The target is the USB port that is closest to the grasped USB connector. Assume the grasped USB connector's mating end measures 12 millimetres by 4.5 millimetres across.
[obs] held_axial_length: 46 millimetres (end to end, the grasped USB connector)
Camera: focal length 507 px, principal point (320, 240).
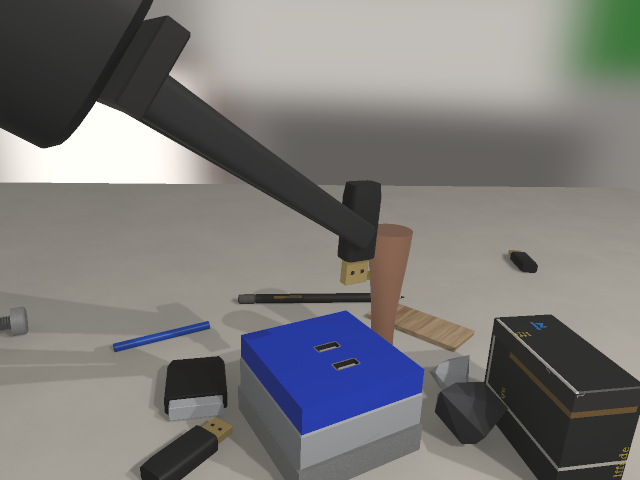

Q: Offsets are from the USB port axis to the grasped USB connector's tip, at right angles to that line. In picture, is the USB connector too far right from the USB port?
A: Yes
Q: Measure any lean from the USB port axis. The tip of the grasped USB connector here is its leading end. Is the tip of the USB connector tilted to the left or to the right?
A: The tip is tilted to the left.
